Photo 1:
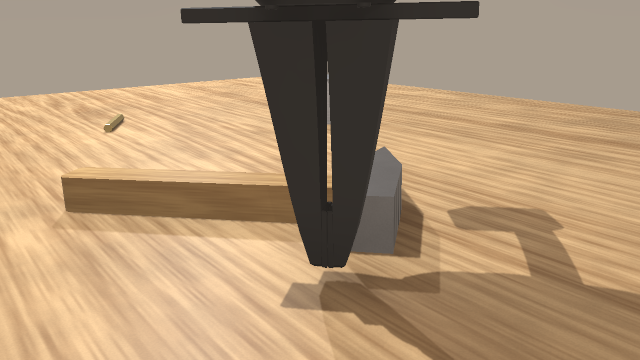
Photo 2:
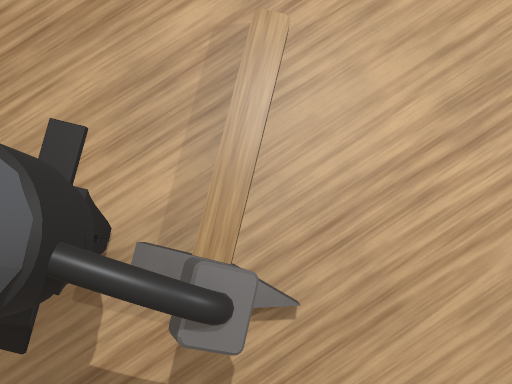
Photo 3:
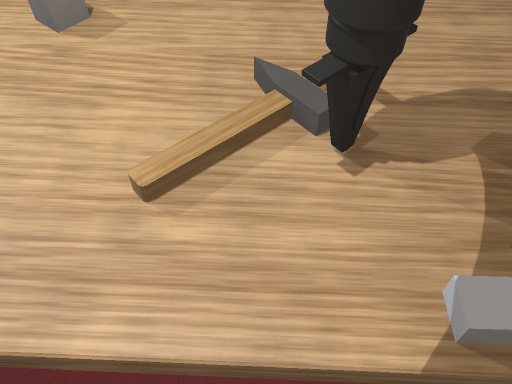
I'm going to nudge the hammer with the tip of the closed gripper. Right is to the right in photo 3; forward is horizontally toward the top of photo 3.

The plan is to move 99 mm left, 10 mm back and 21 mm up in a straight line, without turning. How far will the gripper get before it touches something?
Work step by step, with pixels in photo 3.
Path of the gripper's tip: (342, 146) to (238, 136)
Height above the table: 7 mm to 29 mm
Nothing is in the way.
Answer: All the way
